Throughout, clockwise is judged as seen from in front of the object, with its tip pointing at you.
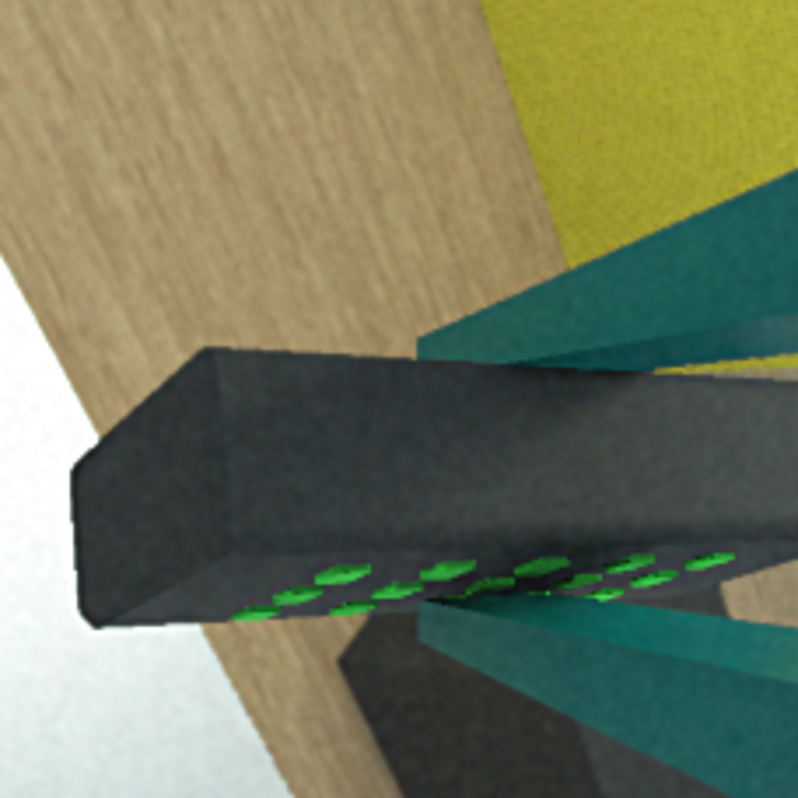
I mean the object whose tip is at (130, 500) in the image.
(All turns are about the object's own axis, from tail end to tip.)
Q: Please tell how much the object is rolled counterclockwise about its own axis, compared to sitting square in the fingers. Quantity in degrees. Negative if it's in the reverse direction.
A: 16
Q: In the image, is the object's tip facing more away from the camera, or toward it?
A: Toward
